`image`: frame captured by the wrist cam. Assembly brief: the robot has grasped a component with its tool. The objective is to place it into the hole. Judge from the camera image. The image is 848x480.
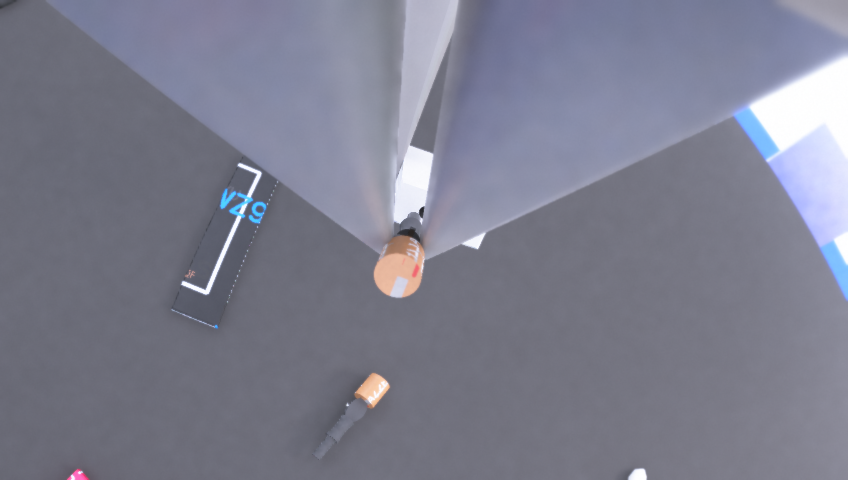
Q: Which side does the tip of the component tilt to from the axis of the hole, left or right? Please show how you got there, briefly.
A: Tip at (413, 218)
30 mm back along its center line: (402, 258)
If it were straight, that would be at (411, 280)
The difference has a component of 8.7 px left
At about 4.86 px/mm, that's 8.7 / 4.86 = 1.8 mm
Its rear end leans asin(1.8 / 30) = 3° that way, so its tip points right
Answer: right
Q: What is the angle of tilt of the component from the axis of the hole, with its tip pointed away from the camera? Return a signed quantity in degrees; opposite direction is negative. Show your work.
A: If it were straight, the component would be seen about 26° from end-on
It's seen about 16° from end-on
Its rear end leans 26 - 16 = 10° toward the camera, so its tip points away from the camera
Answer: 10
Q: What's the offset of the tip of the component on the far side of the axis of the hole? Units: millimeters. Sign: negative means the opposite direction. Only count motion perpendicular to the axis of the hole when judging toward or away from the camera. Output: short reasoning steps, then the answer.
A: Tip at (413, 218), hole at (426, 212)
Gap along the axis ≈ 2.7 mm
Pushed straight in, it lands at (414, 213)
Its miss has a component of 1.2 px away from the camera
Scale that way ≈ 3.37 px/mm
Offset = 1.2 / 3.37 = 0.4 mm
Answer: 0.4
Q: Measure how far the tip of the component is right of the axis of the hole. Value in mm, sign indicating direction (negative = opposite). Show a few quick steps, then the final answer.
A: Tip at (413, 218), hole at (426, 212)
Gap along the axis ≈ 2.7 mm
Pushed straight in, it lands at (414, 213)
Its miss has a component of 12.5 px left
Scale that way ≈ 3.72 px/mm
Offset = 12.5 / 3.72 = 3.4 mm
Answer: -3.4
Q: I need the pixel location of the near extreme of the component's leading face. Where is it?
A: (413, 211)
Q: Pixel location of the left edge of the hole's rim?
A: (419, 212)
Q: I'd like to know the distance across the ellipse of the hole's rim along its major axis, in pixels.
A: 15 px
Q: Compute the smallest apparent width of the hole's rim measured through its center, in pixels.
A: 13 px
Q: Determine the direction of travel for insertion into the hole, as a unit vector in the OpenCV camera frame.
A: [0.00, -0.47, 0.88]
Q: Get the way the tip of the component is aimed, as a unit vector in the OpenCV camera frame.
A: [0.06, -0.32, 0.95]
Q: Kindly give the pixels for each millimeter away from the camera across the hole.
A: 3.4
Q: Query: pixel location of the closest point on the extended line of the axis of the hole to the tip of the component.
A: (426, 217)
